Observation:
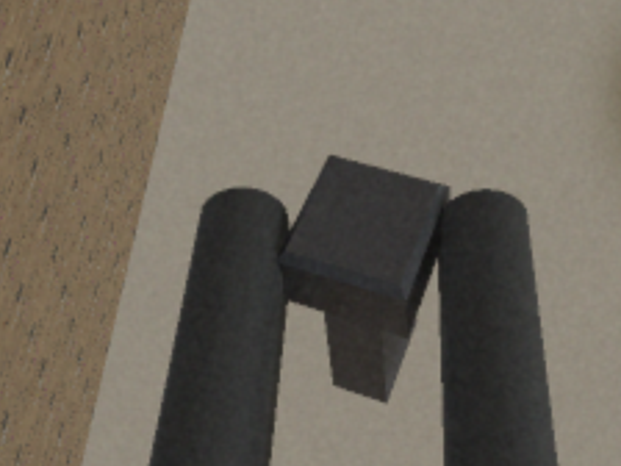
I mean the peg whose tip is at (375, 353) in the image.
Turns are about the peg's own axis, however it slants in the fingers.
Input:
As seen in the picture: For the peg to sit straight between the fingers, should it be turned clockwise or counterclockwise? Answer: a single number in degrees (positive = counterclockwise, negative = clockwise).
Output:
20
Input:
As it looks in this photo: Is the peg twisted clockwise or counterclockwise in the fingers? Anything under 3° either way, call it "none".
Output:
clockwise
